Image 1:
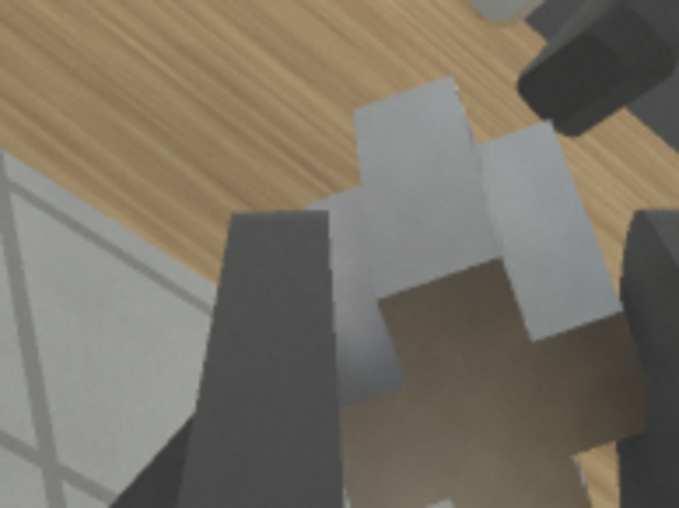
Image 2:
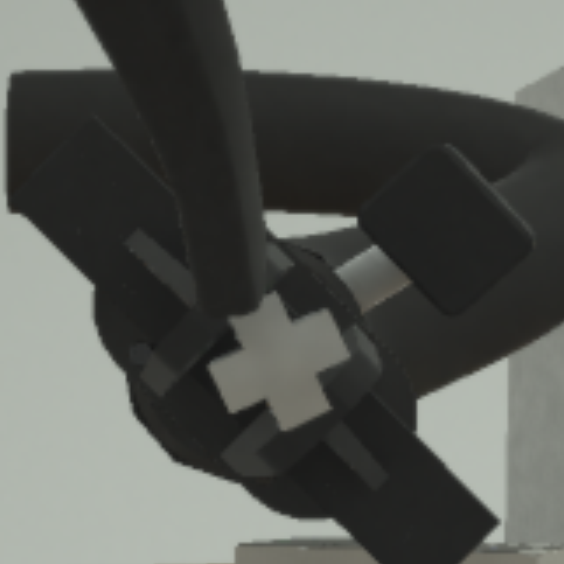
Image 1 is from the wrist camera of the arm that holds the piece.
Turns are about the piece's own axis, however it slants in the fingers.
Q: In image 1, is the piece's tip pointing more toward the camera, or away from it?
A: Away

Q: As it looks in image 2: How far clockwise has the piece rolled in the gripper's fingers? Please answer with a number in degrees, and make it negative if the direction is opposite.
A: 20
